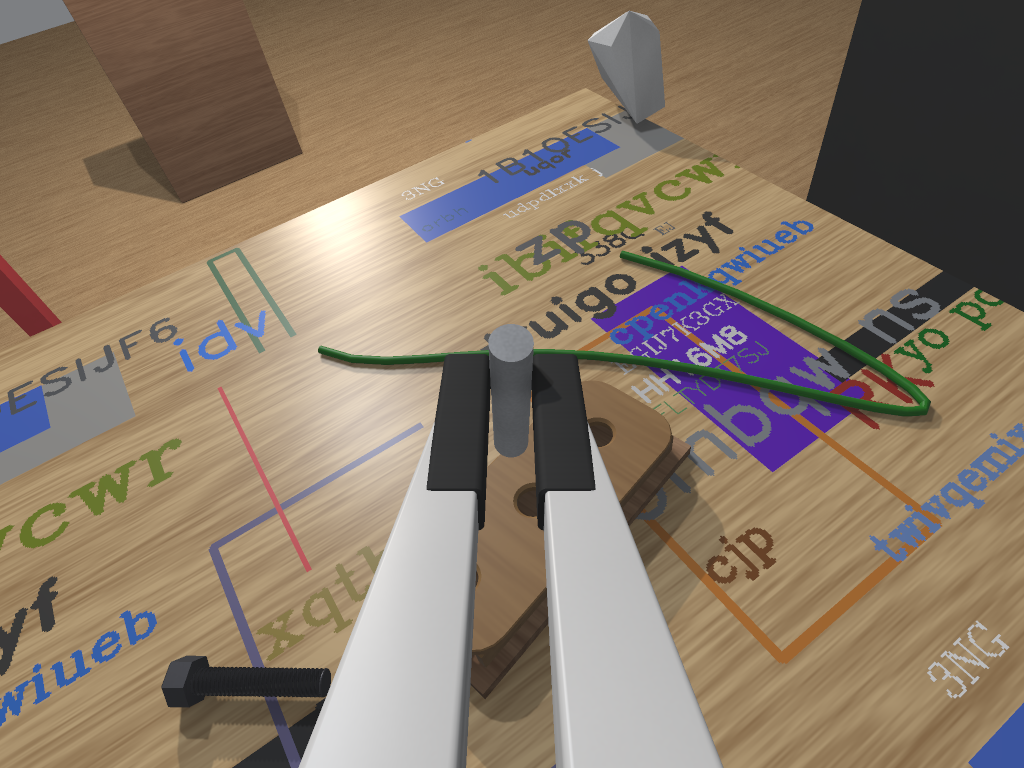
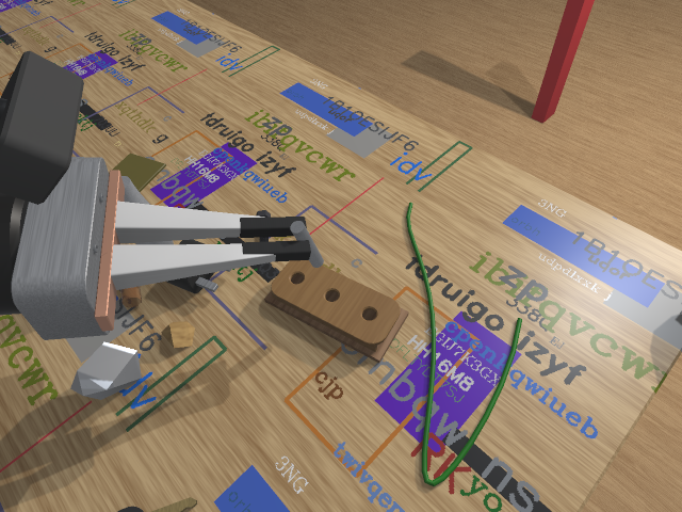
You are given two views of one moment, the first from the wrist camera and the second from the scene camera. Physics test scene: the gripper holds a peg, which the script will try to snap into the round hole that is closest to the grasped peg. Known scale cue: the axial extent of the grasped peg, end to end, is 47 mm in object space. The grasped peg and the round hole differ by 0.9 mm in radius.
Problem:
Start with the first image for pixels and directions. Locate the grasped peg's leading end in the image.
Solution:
(511, 441)
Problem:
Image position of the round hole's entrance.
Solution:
(533, 500)
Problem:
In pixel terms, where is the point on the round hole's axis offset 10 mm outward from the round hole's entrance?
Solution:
(530, 483)
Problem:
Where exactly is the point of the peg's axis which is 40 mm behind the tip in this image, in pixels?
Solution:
(511, 360)
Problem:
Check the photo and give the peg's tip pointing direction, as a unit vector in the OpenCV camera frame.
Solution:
[0.00, 0.49, 0.87]
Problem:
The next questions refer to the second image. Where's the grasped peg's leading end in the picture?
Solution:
(317, 262)
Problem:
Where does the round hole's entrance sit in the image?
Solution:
(331, 295)
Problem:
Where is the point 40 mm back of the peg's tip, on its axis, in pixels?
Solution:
(300, 232)
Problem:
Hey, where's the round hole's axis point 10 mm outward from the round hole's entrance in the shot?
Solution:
(330, 288)
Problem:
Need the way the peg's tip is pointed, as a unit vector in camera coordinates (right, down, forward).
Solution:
[0.22, 0.48, 0.85]
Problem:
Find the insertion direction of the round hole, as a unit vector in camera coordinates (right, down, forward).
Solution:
[0.07, 0.61, 0.79]
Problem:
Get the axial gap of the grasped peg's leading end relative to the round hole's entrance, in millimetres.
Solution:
41.7 mm
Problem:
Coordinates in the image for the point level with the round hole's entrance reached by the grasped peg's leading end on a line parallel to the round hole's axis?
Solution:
(323, 294)
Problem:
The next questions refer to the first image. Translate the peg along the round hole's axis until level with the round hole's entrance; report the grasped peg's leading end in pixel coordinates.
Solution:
(526, 518)
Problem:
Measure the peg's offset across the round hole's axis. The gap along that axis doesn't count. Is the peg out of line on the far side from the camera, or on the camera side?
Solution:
On the camera side, 5.9 mm.
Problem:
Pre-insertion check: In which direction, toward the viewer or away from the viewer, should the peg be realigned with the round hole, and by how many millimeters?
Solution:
Away from the viewer, 5.9 mm
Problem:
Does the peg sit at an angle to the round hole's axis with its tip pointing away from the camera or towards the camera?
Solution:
Away
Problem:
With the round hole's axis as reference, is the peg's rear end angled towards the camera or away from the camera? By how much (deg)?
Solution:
Towards, 11°
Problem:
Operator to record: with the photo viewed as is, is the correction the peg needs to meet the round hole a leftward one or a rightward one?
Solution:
Rightward
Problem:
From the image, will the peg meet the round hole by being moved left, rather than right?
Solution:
No
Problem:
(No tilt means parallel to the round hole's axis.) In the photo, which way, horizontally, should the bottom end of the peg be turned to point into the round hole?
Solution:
Right
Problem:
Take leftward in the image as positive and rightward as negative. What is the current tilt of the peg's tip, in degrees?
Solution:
5°
